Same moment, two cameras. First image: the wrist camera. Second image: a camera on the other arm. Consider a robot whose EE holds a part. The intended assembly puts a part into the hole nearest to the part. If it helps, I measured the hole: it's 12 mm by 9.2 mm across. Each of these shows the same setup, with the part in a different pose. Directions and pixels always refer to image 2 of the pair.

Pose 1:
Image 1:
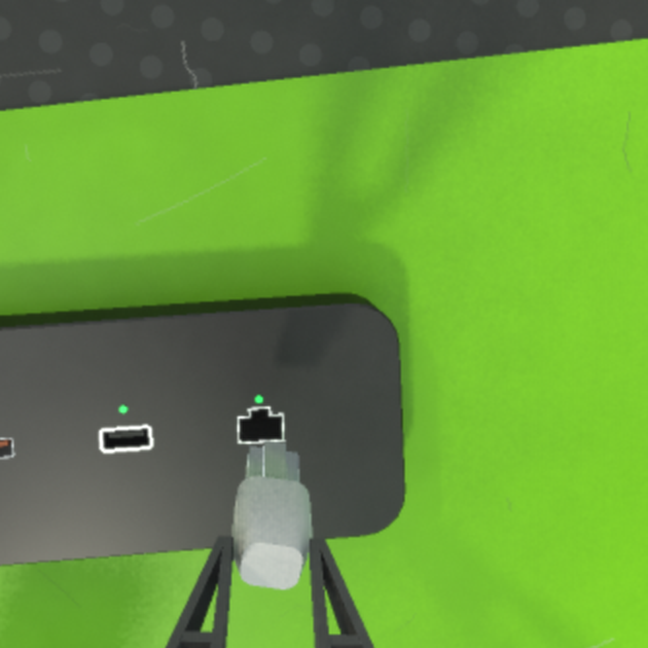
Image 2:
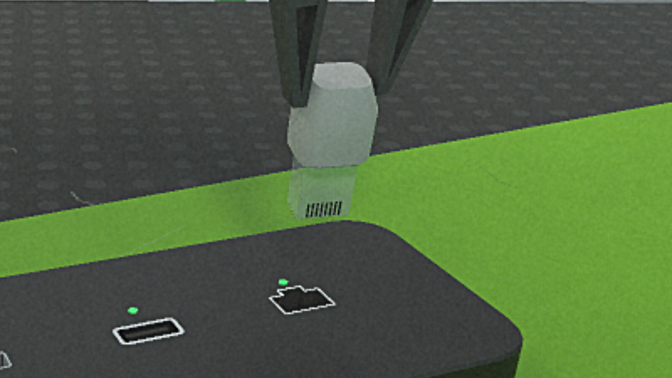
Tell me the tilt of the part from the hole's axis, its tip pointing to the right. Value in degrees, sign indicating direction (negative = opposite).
-2
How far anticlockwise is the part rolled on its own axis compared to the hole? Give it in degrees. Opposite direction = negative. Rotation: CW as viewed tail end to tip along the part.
-12
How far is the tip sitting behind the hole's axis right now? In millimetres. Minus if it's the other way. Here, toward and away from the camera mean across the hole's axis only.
1.9

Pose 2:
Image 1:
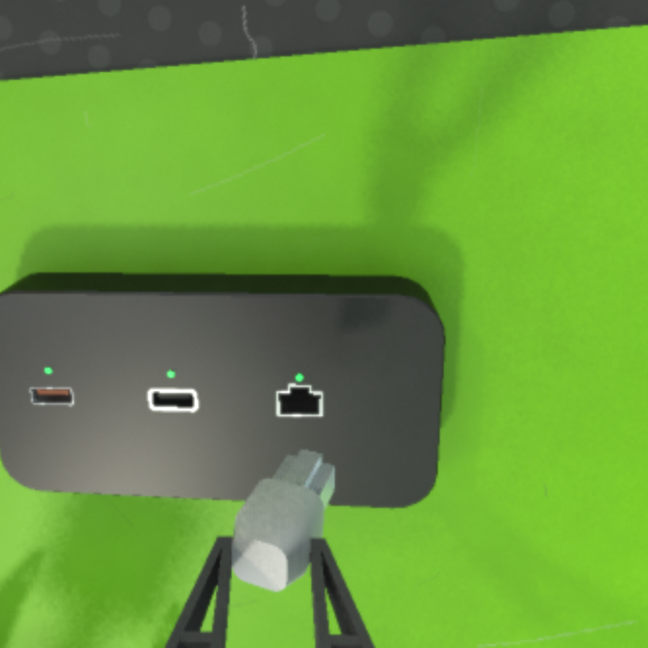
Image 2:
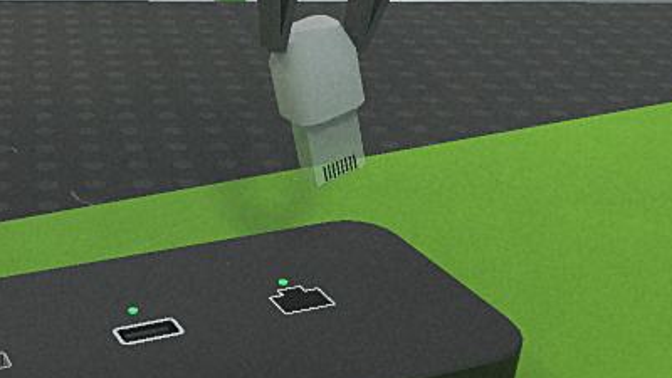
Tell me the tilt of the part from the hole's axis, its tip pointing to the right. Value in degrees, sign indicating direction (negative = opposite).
15
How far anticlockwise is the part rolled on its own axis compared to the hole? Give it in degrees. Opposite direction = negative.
-2
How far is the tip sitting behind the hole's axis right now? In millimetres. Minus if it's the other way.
2.2
